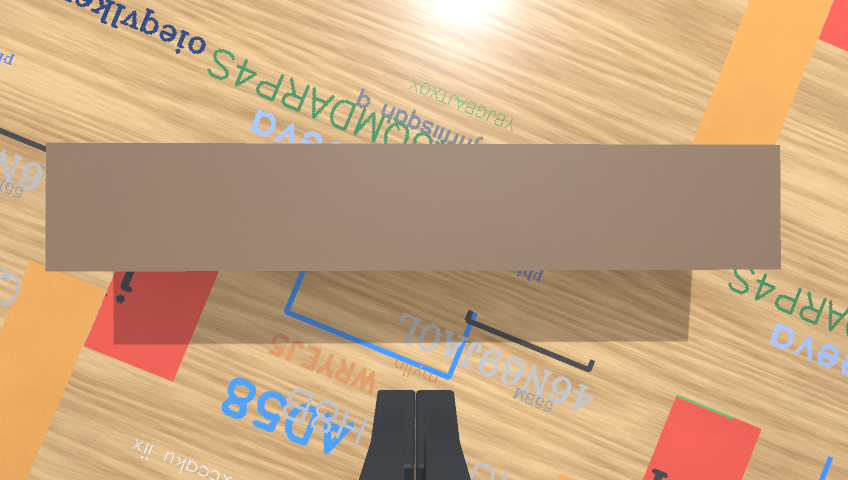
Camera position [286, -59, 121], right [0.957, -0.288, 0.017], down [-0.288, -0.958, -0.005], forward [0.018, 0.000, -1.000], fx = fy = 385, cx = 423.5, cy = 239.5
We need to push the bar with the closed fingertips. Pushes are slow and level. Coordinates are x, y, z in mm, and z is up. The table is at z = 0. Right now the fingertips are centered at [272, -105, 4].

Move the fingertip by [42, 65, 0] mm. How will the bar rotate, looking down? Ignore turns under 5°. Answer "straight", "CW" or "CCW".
CCW
